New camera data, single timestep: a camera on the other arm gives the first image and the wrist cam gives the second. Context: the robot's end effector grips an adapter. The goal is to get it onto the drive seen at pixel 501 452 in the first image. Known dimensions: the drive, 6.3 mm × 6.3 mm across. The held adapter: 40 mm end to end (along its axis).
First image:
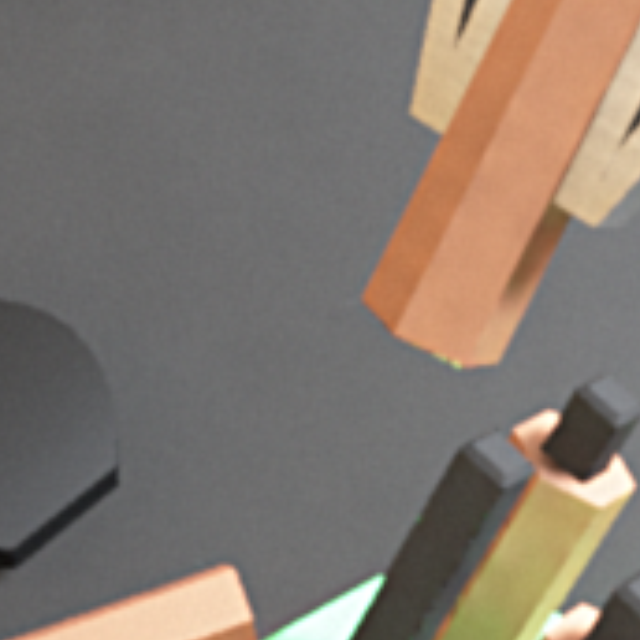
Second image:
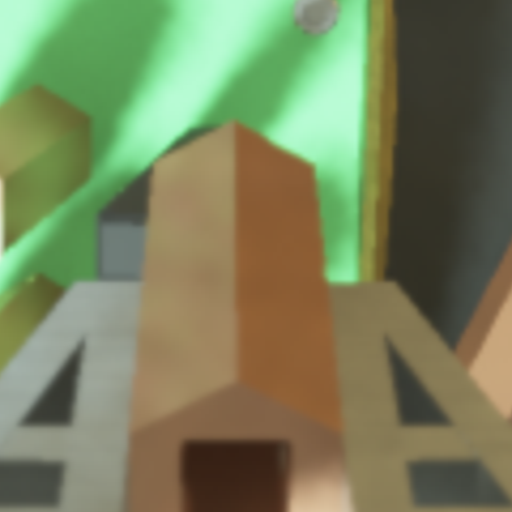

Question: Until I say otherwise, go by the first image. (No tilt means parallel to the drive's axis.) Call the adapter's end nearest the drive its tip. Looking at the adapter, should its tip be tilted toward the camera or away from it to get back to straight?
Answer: away
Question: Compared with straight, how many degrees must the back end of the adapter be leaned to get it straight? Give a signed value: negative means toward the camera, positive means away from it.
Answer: -15°
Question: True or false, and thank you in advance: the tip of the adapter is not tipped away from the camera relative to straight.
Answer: True
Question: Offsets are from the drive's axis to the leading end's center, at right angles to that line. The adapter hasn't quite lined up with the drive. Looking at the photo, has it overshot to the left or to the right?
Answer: It has overshot to the left.
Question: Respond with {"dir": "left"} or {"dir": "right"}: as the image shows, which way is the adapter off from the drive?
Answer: {"dir": "left"}
